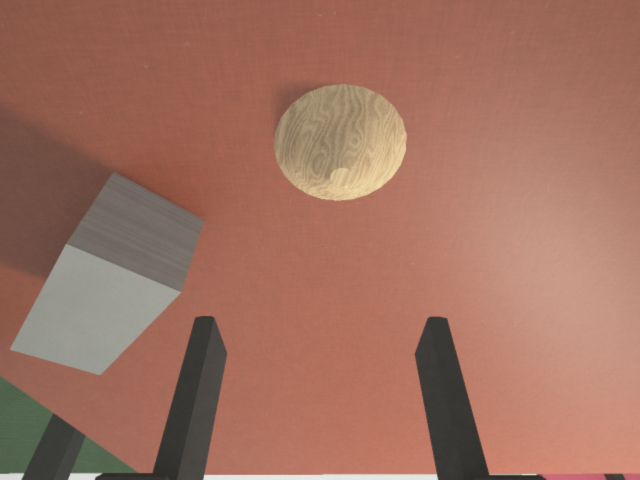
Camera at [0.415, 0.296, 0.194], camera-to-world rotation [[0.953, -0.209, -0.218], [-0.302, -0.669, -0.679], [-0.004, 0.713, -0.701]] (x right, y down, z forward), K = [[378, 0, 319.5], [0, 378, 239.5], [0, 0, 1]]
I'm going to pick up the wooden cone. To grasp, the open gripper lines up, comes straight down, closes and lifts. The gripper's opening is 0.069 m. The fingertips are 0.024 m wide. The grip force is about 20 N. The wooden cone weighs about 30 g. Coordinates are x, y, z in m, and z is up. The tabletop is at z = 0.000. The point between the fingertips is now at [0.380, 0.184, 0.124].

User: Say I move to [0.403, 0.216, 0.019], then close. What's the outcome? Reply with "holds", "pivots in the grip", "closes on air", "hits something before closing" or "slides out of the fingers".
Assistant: closes on air
